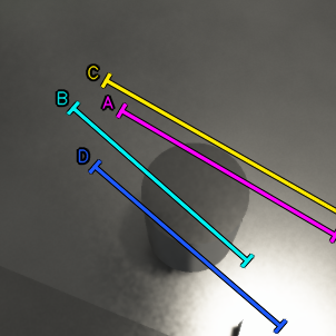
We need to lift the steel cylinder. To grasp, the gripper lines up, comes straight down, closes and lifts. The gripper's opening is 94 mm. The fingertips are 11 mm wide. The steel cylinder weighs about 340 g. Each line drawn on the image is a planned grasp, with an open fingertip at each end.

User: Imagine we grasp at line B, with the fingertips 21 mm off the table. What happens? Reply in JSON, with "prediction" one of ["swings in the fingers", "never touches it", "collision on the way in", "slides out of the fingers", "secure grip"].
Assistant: {"prediction": "secure grip"}
